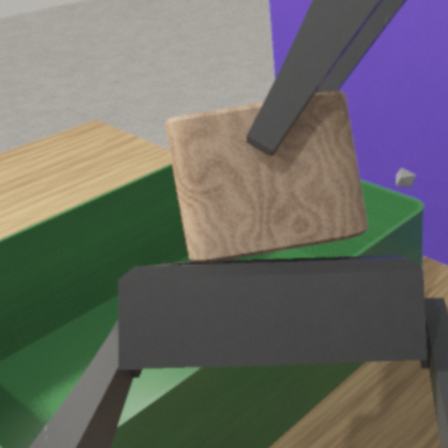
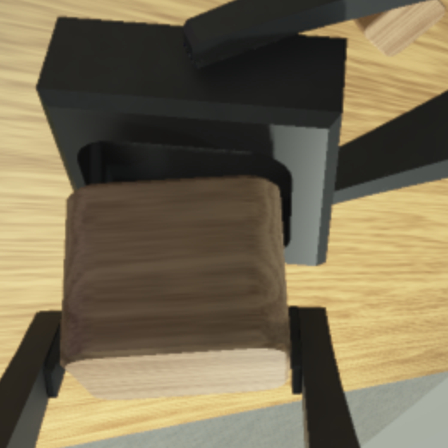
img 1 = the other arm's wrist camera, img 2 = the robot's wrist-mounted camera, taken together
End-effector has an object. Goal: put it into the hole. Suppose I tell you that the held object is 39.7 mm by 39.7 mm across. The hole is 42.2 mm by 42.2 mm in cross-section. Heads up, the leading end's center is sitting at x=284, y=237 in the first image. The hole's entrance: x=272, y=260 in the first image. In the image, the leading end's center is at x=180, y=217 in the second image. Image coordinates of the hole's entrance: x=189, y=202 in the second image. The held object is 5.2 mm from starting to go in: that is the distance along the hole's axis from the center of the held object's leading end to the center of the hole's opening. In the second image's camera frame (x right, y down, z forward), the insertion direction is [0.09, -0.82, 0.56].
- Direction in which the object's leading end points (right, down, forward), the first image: [0.17, 0.98, 0.06]
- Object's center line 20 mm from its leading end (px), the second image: x=182, y=315
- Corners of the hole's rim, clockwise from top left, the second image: x=69, y=137, x=293, y=155, x=289, y=257, x=104, y=241
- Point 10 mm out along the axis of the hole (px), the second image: x=181, y=246
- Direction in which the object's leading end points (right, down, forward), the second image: [-0.07, -0.89, 0.44]
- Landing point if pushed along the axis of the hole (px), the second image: x=184, y=195
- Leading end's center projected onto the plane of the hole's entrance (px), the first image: x=285, y=259

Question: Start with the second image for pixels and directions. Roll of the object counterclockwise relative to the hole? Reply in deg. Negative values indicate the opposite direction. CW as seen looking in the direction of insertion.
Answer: 0.0

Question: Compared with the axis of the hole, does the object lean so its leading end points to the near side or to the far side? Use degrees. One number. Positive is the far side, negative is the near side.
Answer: -6.3

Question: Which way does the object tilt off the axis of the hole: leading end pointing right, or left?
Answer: Left

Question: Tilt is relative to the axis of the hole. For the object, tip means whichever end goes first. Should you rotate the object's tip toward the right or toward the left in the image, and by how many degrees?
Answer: Toward the right, 10.3°

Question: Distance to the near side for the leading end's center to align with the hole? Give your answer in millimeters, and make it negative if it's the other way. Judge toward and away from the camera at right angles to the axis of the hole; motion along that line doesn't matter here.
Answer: -3

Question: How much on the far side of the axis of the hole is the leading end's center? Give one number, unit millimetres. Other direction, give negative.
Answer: -3

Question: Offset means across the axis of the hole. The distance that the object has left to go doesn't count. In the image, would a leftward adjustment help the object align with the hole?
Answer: No

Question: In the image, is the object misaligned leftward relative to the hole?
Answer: Yes

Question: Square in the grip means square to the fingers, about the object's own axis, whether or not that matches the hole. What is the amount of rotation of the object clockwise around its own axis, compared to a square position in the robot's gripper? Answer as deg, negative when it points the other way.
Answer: -0.2

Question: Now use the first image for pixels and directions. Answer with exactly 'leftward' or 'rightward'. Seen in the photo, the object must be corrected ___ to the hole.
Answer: leftward

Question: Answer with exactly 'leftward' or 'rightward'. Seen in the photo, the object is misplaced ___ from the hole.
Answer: rightward
